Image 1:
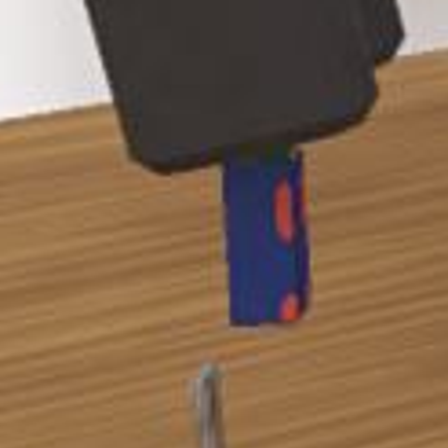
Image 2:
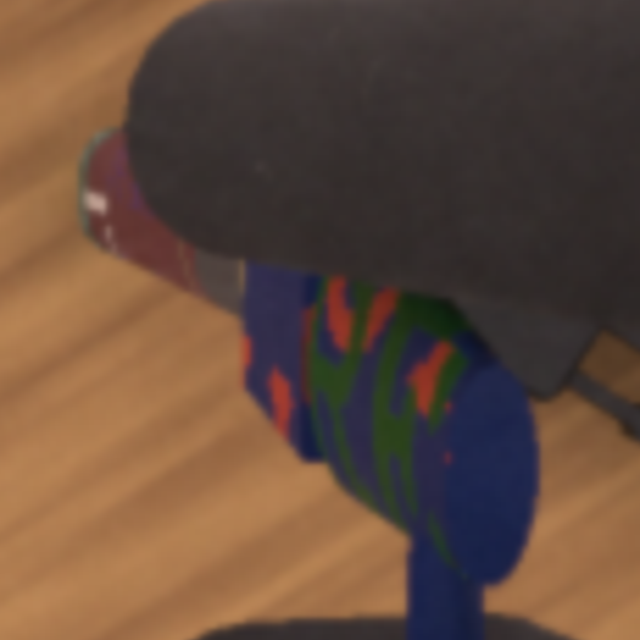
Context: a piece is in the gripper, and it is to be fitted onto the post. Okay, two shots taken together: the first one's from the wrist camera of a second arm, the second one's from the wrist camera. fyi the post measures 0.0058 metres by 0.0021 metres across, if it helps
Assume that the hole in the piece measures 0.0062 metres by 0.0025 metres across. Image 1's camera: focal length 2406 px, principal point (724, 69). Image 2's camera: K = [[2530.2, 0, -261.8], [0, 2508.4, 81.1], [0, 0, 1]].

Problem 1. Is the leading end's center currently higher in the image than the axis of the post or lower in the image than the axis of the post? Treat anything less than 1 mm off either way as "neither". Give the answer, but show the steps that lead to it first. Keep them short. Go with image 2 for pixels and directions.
Leading end at (302, 298), post at (405, 278)
Gap along the axis ≈ 4.9 mm
Pushed straight on, it lands at (284, 290)
Its miss has a component of 11.8 px down in the image
Scale that way ≈ 17.53 px/mm
Offset = 11.8 / 17.53 = 0.7 mm
Answer: neither

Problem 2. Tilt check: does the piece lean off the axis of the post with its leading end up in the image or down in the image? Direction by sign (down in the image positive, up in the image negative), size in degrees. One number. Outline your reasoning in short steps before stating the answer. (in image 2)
Leading end at (302, 298)
30 mm back along its center line: (448, 435)
If it were straight, that would be at (448, 358)
The difference has a component of 78.3 px down in the image
At about 23.16 px/mm, that's 78.3 / 23.16 = 3.4 mm
Its back end leans asin(3.4 / 30) = 7° that way, so its leading end points up in the image
Answer: -7

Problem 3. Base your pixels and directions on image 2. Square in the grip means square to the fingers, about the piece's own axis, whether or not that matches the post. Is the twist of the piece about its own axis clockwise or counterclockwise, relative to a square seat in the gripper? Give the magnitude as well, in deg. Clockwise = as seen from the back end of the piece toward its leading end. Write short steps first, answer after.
Across its leading end, its midline runs from (300, 389) to (305, 205)
Square in the fingers, that would run from (300, 389) to (305, 205)
So it's rolled about 0°
Answer: 0°

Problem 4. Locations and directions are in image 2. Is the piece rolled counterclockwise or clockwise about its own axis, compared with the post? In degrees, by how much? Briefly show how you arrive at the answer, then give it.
Across its leading end, its midline runs from (300, 389) to (305, 205)
Matched to the post, that would run from (301, 389) to (304, 205)
So it's rolled about 1° clockwise
Answer: Clockwise, 1°

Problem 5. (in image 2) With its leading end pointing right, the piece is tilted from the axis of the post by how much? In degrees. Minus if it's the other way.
0

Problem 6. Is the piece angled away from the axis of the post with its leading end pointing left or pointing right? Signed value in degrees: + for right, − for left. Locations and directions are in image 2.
0
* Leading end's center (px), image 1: (272, 316)
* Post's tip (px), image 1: (204, 370)
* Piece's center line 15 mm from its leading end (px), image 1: (263, 162)
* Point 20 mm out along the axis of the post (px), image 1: (188, 170)
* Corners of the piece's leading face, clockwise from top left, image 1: (246, 308), (312, 304), (298, 324), (229, 327)
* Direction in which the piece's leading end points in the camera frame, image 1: [0.04, 1.00, 0.09]
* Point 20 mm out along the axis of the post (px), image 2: (507, 311)
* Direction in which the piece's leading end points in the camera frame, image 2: [0.01, -0.11, 0.99]
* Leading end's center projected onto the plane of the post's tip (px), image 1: (275, 364)
